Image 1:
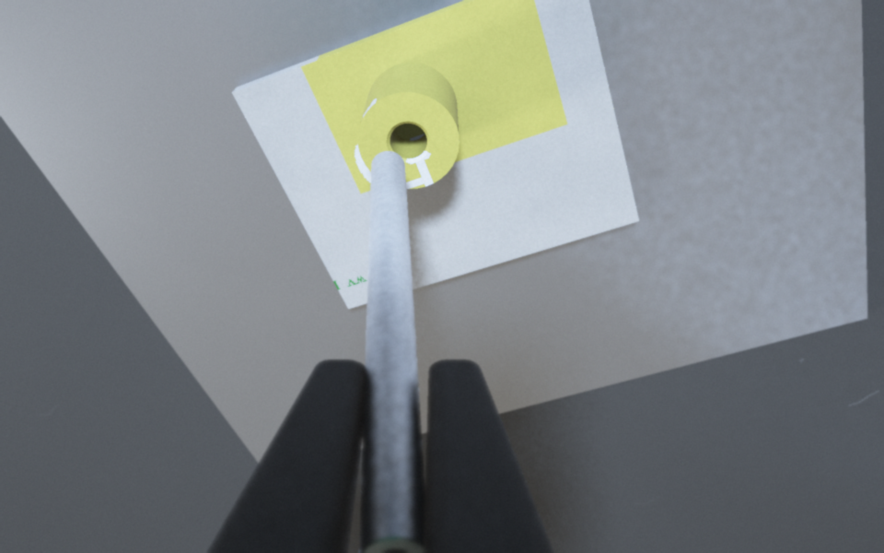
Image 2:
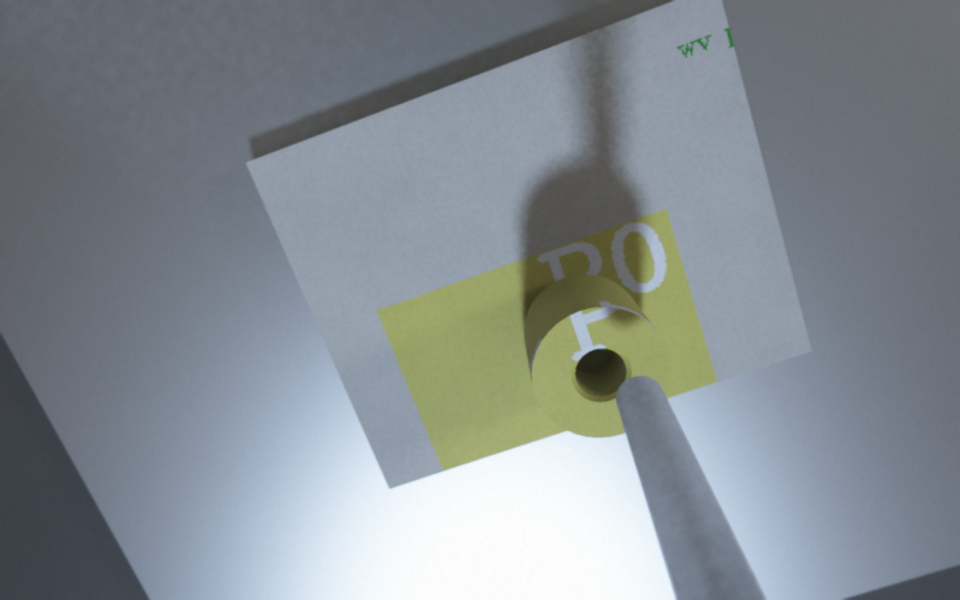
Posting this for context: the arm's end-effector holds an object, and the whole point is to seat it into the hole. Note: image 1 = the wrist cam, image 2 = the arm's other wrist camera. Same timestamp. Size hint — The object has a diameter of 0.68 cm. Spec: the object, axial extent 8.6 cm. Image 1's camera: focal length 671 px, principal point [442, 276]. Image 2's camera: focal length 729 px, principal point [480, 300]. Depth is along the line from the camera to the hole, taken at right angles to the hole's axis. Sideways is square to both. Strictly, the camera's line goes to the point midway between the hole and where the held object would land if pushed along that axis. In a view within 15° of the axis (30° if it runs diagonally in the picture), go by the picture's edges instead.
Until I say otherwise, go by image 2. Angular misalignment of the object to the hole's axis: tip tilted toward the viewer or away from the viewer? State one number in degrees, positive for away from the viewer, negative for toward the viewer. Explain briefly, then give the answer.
Tip at [640, 398]
30 mm back along its center line: [681, 504]
If it were straight, that would be at [702, 513]
The difference has a component of 16.4 px toward the viewer
At about 8.68 px/mm, that's 16.4 / 8.68 = 1.9 mm
Its rear end leans asin(1.9 / 30) = 4° that way, so its tip points away from the viewer
=> 4

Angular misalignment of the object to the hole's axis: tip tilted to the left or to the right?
right

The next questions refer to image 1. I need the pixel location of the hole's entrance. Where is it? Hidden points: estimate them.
[408, 142]

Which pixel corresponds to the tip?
[388, 166]

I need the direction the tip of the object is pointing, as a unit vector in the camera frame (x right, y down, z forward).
[-0.07, -0.57, 0.82]

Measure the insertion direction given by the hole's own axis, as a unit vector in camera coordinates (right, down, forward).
[0.00, -0.55, 0.84]

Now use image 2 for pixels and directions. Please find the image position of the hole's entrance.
[601, 374]

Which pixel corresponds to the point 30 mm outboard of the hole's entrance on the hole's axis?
[642, 466]

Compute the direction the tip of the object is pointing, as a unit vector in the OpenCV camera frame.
[0.07, -0.23, 0.97]

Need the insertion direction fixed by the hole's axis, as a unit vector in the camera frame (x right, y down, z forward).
[0.00, -0.26, 0.97]

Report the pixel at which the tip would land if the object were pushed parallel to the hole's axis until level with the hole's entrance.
[624, 370]

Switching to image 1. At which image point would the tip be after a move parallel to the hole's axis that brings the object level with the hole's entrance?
[391, 145]
